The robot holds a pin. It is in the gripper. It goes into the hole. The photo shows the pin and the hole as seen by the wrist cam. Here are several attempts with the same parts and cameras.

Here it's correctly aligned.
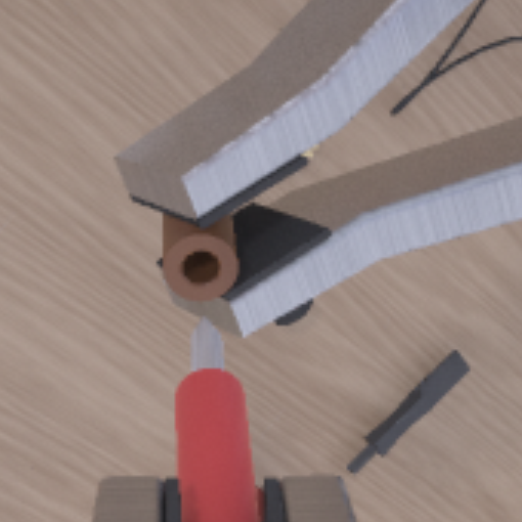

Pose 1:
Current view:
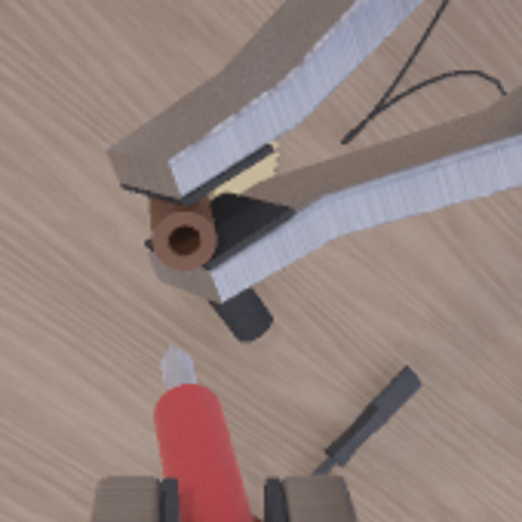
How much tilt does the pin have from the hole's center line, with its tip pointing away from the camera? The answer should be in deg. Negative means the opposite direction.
2
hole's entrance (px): (184, 241)
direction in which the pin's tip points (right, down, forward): [-0.09, -0.44, 0.89]

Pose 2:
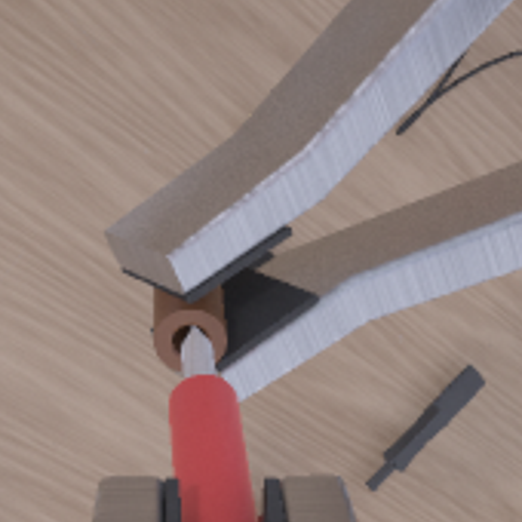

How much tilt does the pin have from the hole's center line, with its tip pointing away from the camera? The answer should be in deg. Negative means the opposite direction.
2
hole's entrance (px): (190, 341)
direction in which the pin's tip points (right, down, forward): [-0.04, -0.49, 0.87]

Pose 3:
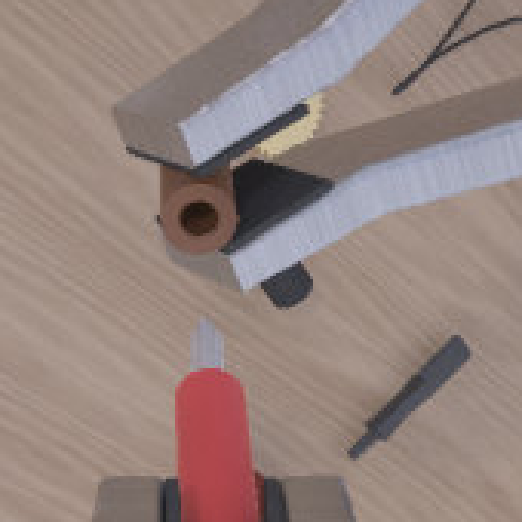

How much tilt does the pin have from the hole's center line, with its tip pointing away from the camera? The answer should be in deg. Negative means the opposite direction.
0
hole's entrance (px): (198, 219)
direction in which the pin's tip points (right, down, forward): [-0.01, -0.52, 0.85]

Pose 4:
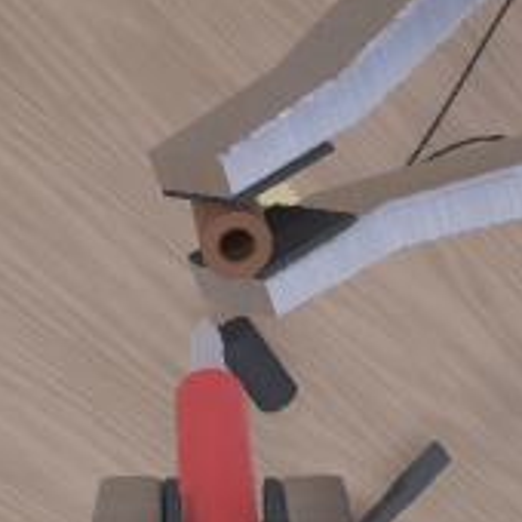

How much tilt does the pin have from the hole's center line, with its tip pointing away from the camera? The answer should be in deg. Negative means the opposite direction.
-6
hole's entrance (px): (236, 246)
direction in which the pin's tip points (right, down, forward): [-0.01, -0.52, 0.85]

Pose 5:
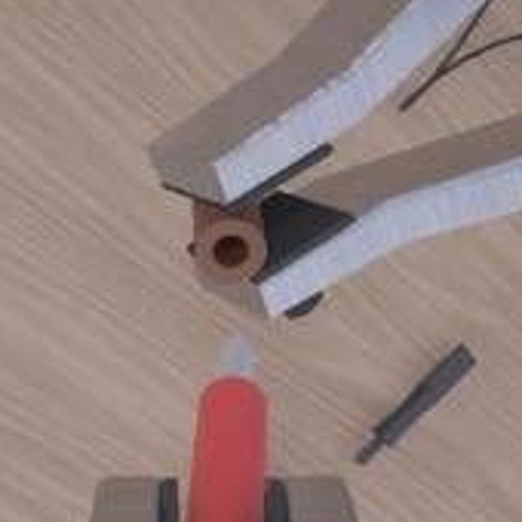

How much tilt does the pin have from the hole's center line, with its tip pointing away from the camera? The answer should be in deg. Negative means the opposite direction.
3
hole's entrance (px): (230, 252)
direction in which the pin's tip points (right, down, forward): [0.08, -0.48, 0.87]
